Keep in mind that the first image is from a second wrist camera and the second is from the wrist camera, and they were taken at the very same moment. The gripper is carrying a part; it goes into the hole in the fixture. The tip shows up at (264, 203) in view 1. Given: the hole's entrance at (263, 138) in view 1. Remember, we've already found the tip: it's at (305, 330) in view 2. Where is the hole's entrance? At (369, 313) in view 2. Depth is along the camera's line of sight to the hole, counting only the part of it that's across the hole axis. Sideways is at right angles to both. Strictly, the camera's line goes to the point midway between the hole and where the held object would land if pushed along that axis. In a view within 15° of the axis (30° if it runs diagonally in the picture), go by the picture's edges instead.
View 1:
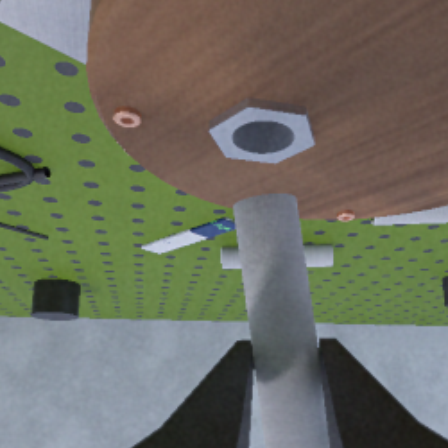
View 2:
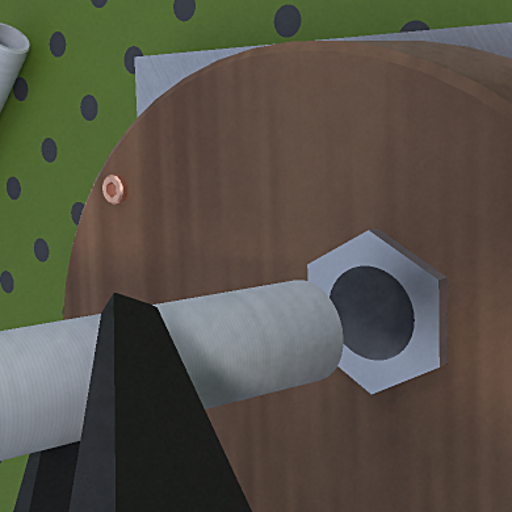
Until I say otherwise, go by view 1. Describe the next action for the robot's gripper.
Swing the part's rear end 7° to the left and 9° nearer to the camera, pivoting on its tip. Shift the part 0.9 mm nearer to the camera. Then slide it straight in.
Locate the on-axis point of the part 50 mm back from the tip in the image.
(293, 410)
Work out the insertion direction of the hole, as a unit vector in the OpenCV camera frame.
[-0.02, -0.96, 0.26]
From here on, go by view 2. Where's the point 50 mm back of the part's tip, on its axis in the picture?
(15, 391)
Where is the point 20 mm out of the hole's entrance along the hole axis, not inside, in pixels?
(298, 338)
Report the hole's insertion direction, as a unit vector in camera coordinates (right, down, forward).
[0.74, -0.11, 0.66]
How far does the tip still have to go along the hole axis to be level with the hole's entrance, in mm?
17.3 mm
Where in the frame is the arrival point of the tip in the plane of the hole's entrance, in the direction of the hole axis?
(366, 308)
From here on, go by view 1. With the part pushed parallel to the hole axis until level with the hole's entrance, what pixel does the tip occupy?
(263, 140)
